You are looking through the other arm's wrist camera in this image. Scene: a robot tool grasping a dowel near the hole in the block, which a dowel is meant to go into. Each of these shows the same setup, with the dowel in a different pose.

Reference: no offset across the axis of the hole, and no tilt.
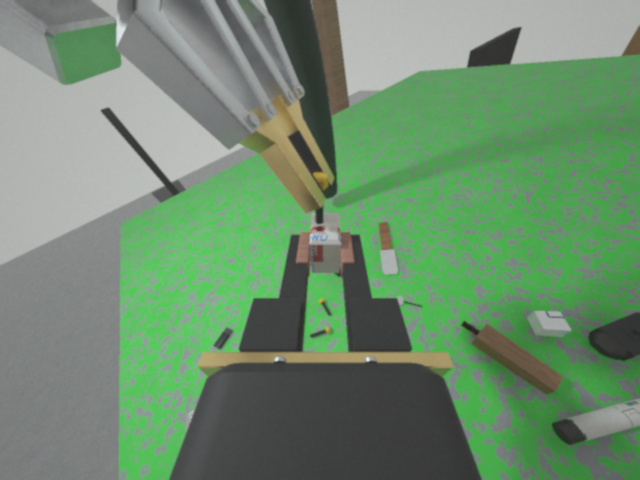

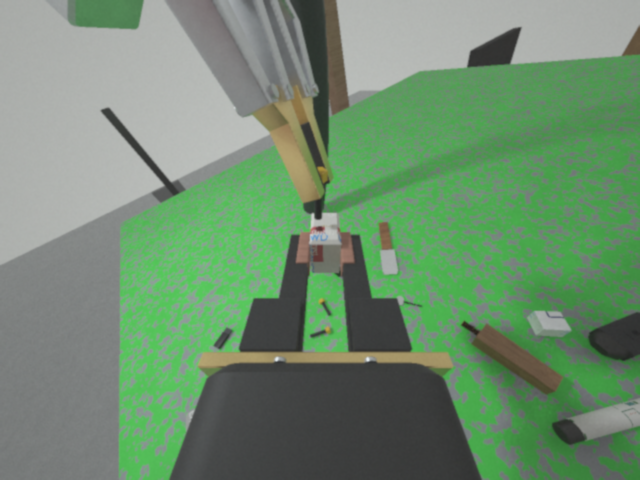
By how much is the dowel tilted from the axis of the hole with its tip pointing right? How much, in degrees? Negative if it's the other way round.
-1.1
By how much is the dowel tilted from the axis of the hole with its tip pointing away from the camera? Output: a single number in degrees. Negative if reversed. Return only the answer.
-4.2
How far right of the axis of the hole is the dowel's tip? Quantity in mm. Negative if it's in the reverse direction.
-0.9
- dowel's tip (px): (318, 218)

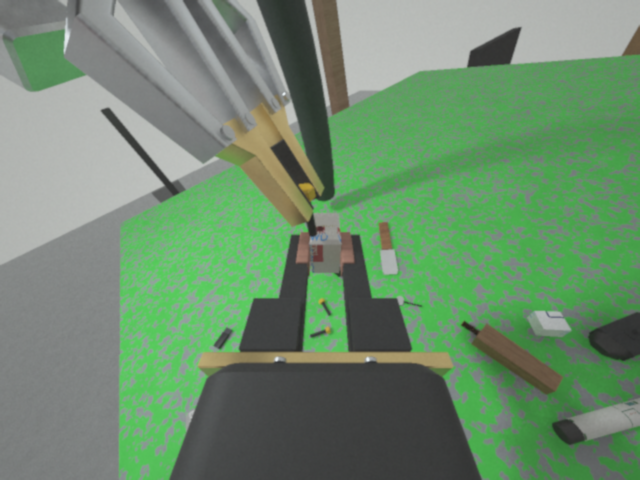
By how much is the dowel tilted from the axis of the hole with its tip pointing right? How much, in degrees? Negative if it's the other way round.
6.6
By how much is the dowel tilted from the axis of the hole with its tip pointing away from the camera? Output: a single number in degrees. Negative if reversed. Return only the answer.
-2.1
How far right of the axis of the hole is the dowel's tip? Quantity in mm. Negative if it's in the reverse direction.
-4.5
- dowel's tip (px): (313, 234)

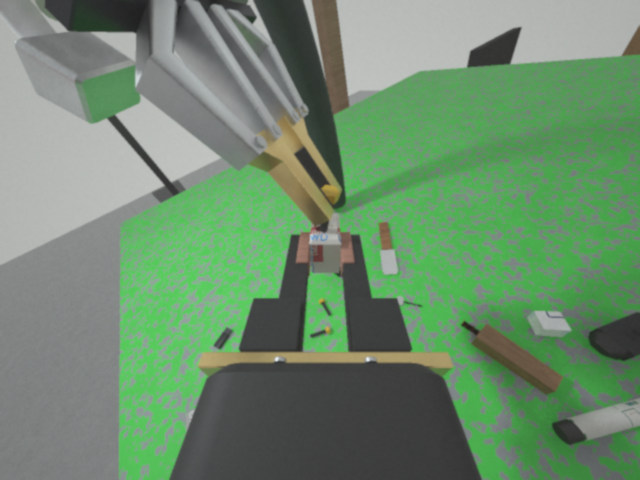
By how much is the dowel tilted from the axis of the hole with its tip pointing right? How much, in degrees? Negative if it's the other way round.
-7.0
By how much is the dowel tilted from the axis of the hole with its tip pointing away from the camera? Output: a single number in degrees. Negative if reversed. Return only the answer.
4.5
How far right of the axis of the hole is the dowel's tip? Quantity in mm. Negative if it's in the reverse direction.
2.4
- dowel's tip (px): (323, 230)

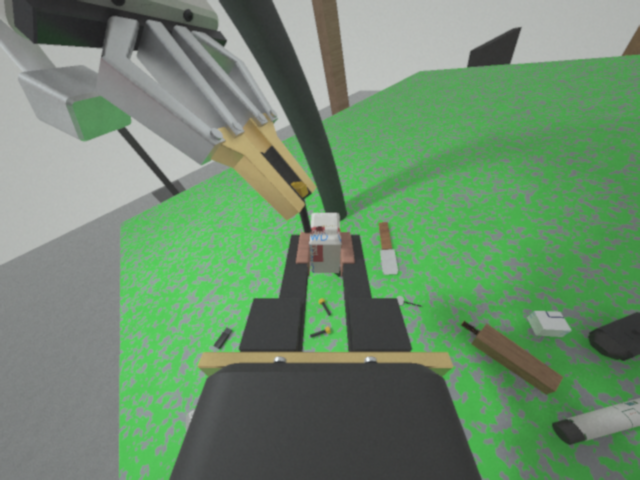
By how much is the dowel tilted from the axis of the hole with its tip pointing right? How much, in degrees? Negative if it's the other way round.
8.3
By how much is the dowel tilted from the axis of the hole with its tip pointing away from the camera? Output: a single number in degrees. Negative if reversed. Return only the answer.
-9.3
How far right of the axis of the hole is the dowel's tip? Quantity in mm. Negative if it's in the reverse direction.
-8.0
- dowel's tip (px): (308, 231)

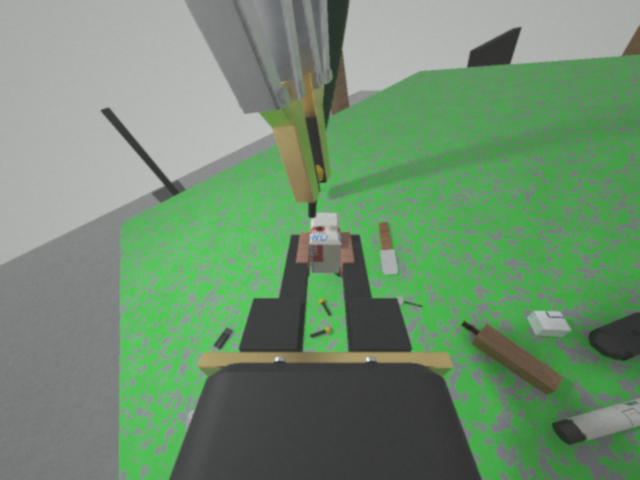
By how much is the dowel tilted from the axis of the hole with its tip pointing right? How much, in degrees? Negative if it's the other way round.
-3.6
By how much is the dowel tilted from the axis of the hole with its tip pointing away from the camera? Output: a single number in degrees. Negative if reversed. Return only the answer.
-0.2
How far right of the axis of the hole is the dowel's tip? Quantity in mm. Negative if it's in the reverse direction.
-4.8
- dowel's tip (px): (312, 216)

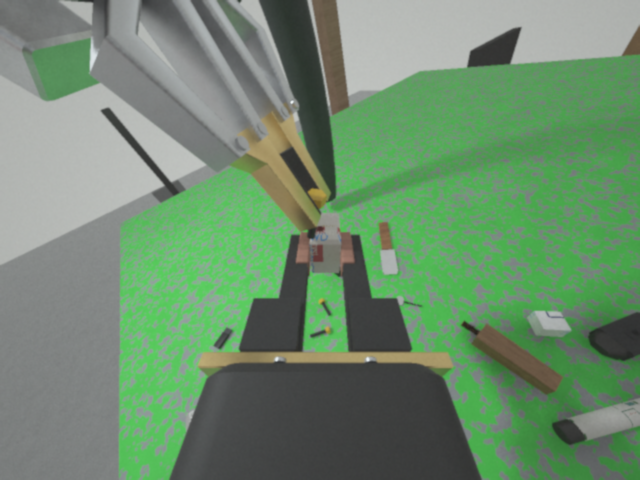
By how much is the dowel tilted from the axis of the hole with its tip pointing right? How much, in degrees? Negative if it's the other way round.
-8.0
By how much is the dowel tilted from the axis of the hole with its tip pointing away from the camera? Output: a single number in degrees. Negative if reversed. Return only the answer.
2.4
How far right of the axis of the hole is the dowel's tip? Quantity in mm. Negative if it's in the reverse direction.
-6.1
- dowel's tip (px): (311, 236)

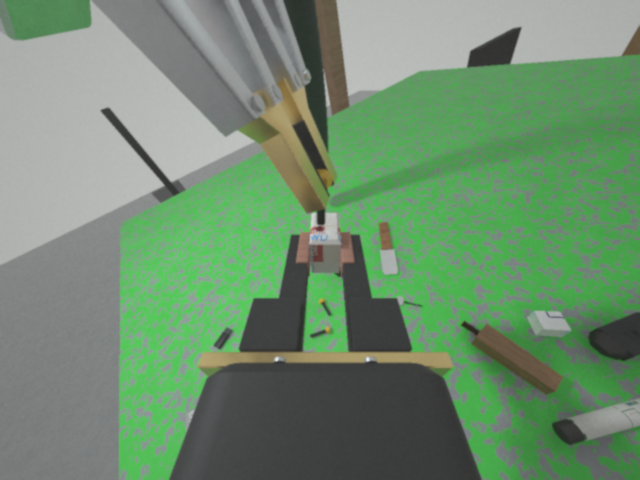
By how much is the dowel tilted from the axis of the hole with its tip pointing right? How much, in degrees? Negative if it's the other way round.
-1.3
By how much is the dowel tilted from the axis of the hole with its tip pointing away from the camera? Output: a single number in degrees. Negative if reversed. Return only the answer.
0.4
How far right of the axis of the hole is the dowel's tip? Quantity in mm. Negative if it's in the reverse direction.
0.8
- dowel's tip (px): (320, 223)
